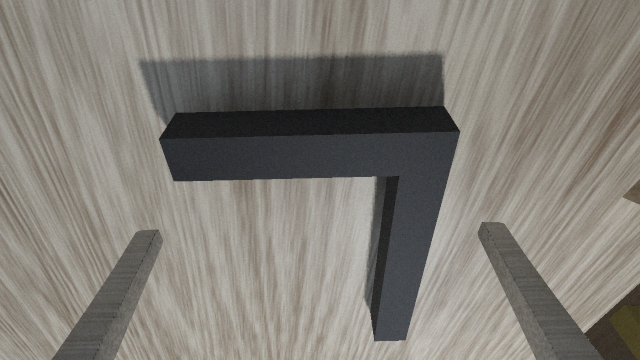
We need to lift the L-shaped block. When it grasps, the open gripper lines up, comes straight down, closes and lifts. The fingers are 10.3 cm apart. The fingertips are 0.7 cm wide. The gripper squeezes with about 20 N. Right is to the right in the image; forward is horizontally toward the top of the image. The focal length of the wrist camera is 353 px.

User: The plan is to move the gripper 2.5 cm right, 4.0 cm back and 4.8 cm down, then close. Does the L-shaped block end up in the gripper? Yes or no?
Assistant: Yes

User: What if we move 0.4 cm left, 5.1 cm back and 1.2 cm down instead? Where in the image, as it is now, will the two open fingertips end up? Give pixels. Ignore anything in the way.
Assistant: (193, 293) and (427, 287)

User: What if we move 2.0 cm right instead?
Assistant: (223, 234) and (541, 227)

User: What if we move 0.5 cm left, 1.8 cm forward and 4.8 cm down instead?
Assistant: (176, 113) and (434, 107)
